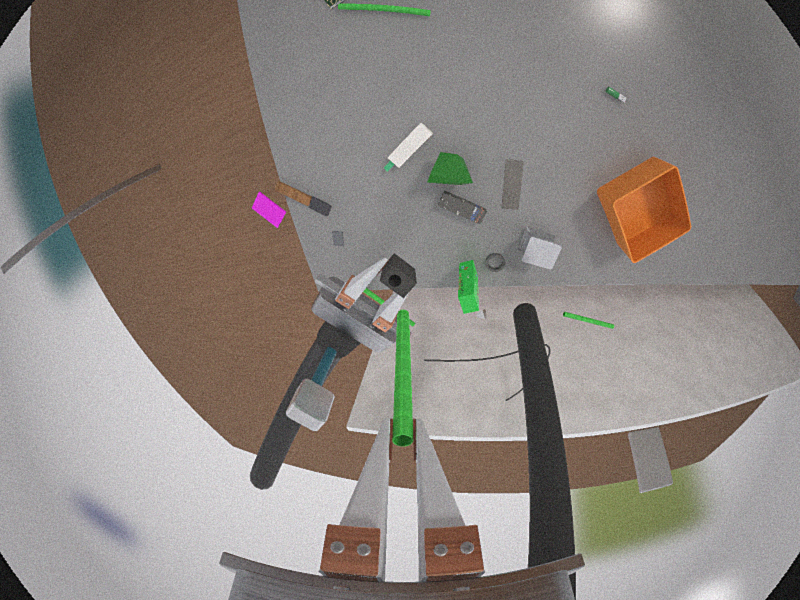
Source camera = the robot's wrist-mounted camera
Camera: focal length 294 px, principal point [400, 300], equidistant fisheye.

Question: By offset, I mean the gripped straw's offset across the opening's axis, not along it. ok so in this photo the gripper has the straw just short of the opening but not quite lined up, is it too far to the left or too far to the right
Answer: too far to the right
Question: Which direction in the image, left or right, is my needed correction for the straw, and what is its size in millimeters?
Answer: Left, 7.5 mm
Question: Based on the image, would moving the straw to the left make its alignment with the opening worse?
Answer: No
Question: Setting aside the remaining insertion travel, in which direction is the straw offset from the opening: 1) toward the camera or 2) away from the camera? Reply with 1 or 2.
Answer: 2
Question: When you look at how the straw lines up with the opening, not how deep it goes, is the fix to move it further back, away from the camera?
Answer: No
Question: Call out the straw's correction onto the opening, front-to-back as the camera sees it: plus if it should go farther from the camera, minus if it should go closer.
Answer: -23.1 mm
